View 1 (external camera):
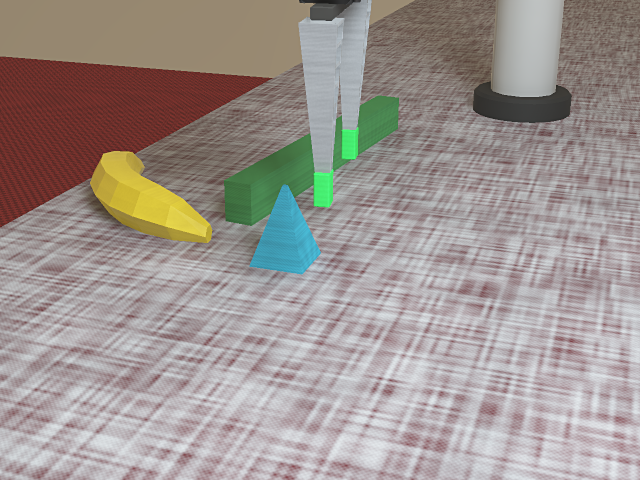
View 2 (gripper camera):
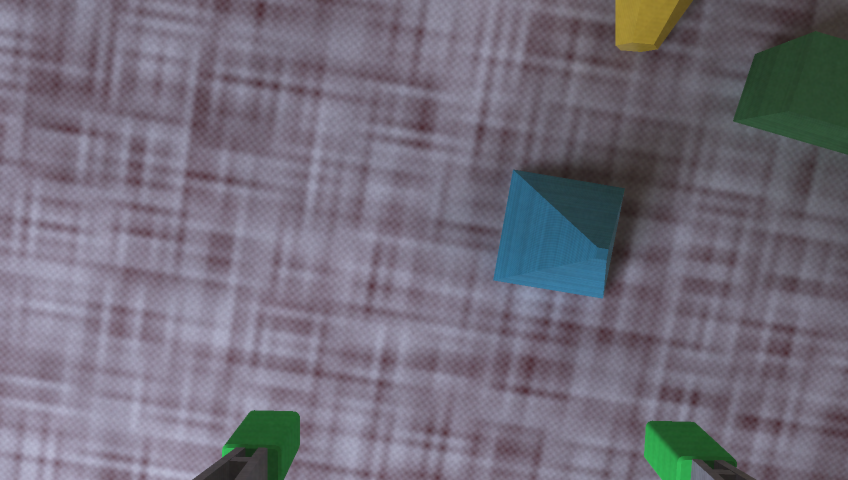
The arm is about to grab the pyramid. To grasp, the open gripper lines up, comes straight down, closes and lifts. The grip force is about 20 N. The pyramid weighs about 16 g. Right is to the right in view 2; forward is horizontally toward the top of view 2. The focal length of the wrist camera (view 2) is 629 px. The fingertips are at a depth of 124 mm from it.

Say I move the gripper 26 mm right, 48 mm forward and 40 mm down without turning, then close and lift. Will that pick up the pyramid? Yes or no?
No

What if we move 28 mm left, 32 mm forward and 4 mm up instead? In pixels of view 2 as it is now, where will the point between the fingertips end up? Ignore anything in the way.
[325, 277]

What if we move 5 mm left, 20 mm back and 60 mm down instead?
[441, 417]

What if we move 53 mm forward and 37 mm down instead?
[463, 167]

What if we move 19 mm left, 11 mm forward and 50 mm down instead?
[390, 322]

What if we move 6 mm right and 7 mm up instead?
[507, 449]

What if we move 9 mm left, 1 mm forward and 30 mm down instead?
[425, 381]

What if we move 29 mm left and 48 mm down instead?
[355, 363]

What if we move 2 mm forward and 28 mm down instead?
[464, 380]
